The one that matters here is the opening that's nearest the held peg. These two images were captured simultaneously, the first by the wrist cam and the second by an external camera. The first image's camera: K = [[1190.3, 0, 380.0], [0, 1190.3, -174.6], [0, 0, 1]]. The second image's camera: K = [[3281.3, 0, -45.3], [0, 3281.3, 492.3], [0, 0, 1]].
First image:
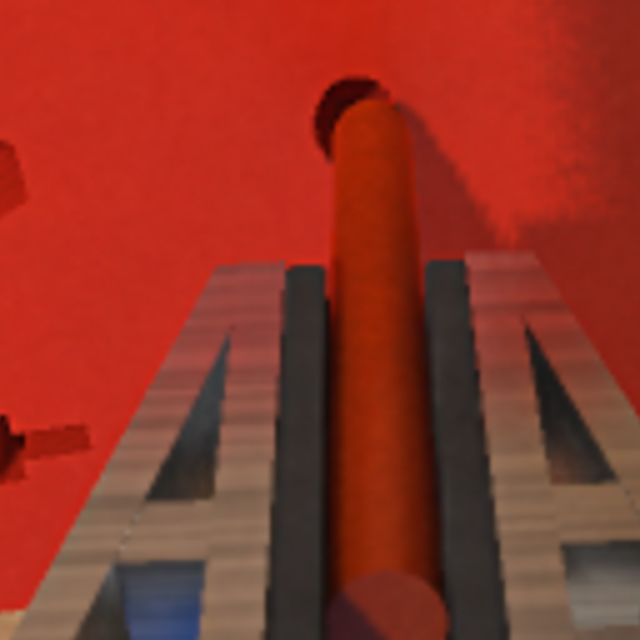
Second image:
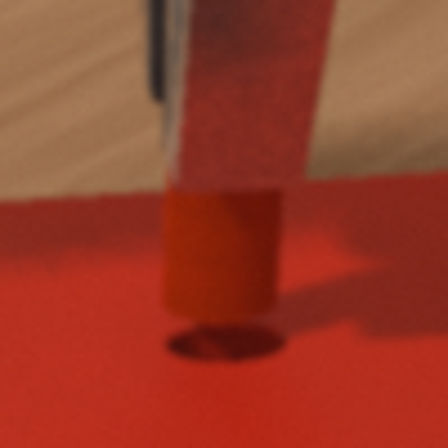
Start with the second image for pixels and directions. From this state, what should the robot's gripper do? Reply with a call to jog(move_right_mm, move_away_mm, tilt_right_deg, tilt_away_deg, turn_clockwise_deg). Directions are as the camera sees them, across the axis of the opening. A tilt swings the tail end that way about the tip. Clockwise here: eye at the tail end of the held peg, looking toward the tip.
jog(0.6, -0.8, -1, 5, -2)
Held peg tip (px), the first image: [372, 146]
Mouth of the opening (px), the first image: [356, 126]
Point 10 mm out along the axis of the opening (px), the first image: [372, 228]
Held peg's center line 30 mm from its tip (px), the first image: [385, 575]
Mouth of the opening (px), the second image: [226, 341]
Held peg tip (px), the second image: [219, 302]
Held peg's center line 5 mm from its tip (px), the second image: [222, 243]
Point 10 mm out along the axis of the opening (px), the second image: [229, 216]
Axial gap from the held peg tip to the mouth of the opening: 2.8 mm
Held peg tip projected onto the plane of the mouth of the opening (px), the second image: [218, 336]
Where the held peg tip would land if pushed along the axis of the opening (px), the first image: [368, 120]

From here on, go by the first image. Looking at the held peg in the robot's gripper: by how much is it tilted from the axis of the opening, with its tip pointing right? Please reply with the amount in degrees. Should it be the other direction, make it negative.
5
